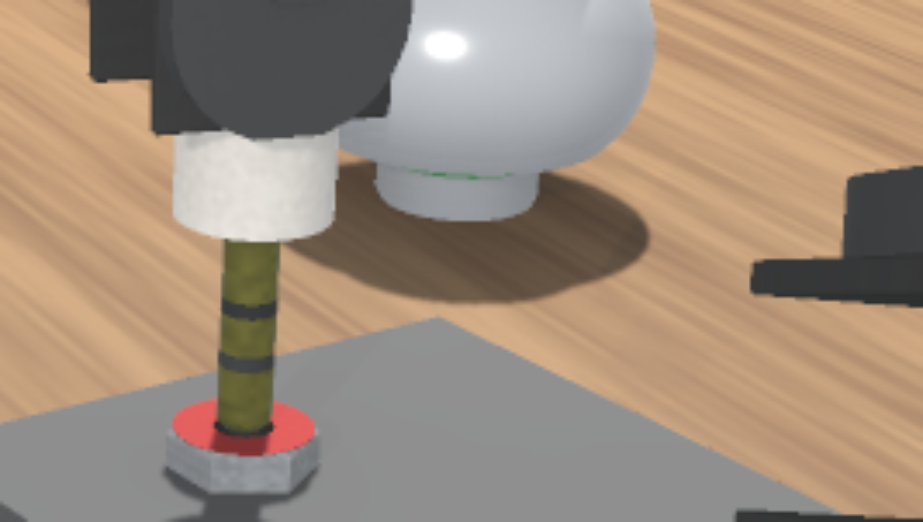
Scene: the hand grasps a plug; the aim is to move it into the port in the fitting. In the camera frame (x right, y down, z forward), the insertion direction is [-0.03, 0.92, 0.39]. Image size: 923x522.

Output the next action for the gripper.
It's lined up and straight, so slide it straight in.
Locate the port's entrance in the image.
[243, 426]
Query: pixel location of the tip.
[243, 424]
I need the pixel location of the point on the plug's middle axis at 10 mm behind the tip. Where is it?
[250, 275]
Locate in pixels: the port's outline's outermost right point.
[274, 427]
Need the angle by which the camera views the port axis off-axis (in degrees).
66
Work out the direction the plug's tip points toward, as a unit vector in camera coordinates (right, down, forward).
[-0.03, 0.92, 0.39]
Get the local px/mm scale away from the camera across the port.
6.4
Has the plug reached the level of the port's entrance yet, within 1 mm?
Yes
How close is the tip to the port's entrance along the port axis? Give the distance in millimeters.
0.2 mm
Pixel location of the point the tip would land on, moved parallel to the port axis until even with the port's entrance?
[243, 426]
